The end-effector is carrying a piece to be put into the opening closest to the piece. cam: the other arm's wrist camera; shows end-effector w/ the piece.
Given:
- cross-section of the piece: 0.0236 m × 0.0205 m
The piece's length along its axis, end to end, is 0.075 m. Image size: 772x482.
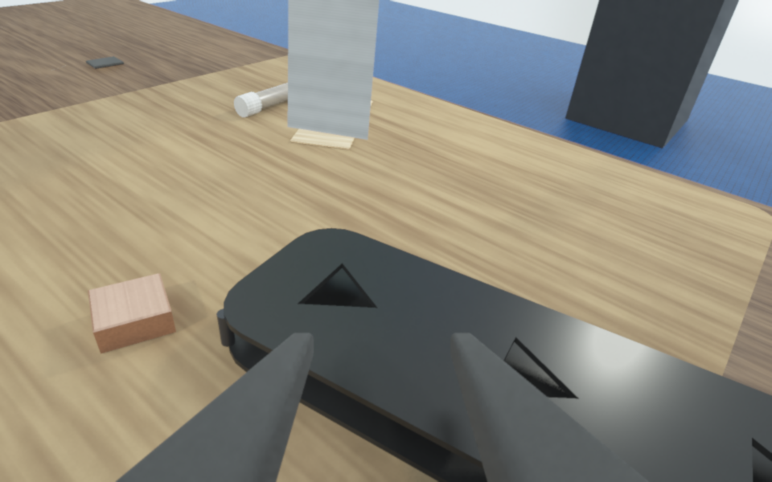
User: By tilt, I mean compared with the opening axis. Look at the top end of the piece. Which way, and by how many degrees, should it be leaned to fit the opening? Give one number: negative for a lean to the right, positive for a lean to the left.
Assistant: +2°

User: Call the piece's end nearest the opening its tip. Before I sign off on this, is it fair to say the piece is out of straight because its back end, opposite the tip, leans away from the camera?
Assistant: Yes

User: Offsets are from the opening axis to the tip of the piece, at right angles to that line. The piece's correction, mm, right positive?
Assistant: 3 mm

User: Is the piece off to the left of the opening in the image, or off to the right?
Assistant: It's off to the left.

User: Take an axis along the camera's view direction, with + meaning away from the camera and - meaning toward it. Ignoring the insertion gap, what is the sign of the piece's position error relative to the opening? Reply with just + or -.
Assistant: -
